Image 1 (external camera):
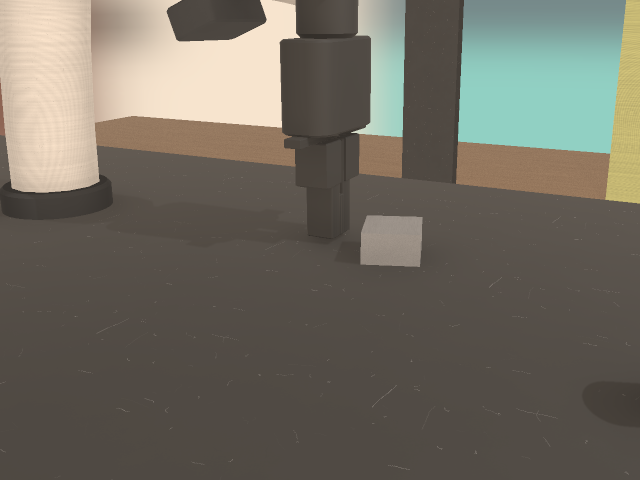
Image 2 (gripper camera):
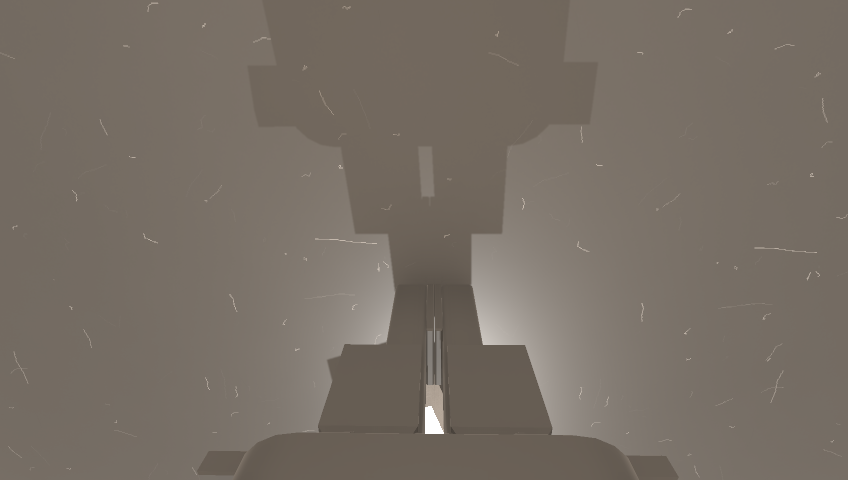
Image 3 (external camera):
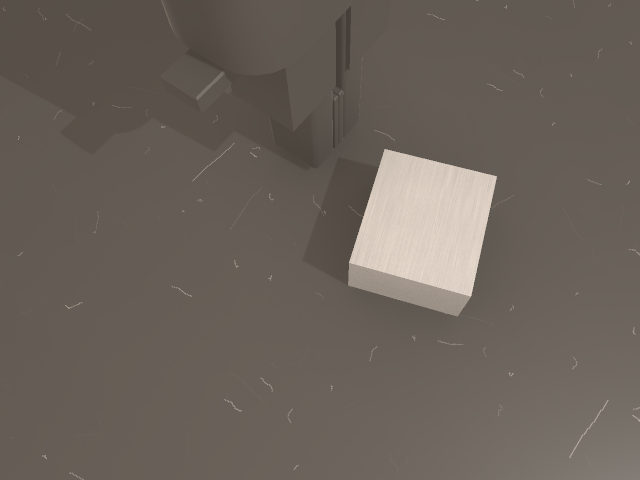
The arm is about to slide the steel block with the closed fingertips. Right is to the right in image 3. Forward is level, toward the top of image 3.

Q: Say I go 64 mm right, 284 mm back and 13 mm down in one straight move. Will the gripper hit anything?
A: Yes
